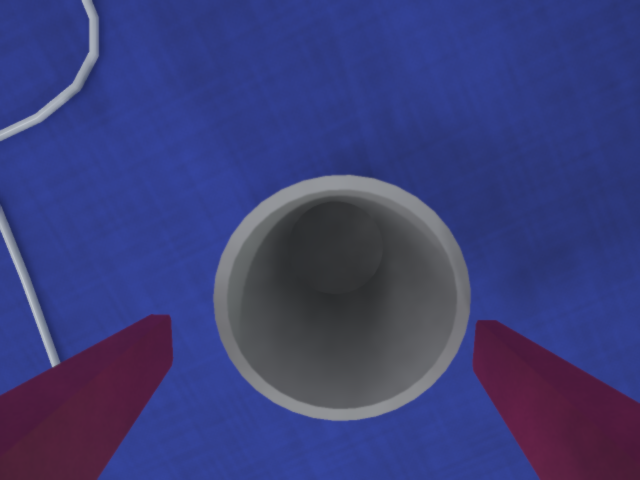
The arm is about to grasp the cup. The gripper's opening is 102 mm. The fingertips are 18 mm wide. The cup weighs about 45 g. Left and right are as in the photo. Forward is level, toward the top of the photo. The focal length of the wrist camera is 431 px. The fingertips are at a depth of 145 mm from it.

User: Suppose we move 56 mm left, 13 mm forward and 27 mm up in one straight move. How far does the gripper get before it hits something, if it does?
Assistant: About 18 mm
